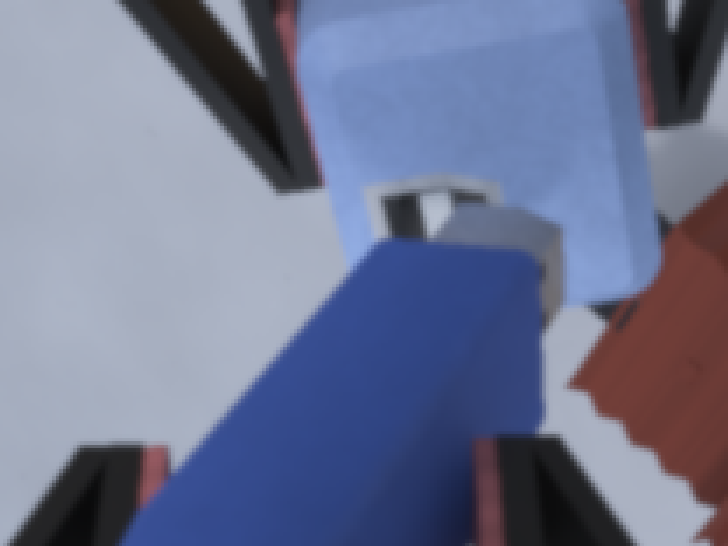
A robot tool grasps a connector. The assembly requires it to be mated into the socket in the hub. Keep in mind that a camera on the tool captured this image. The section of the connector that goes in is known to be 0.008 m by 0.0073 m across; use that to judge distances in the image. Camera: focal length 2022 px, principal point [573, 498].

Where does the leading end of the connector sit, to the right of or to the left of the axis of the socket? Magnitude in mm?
right, 5.0 mm
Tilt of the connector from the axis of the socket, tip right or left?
right
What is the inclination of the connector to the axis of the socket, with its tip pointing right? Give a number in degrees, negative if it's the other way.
19
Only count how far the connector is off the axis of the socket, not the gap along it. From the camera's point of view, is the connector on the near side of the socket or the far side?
The near side.
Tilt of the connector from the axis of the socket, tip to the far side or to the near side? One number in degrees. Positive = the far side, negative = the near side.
11
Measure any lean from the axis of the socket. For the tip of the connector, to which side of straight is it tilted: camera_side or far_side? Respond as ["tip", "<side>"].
["tip", "far_side"]
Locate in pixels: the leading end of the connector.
[514, 258]
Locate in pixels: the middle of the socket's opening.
[442, 234]
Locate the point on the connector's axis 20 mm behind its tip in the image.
[422, 387]
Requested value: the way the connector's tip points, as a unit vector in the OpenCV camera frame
[0.26, -0.49, 0.83]
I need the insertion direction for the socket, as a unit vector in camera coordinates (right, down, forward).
[-0.09, -0.64, 0.76]
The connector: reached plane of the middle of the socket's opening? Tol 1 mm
no
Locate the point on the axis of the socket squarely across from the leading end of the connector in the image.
[448, 318]
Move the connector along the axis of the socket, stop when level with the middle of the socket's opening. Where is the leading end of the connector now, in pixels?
[505, 177]
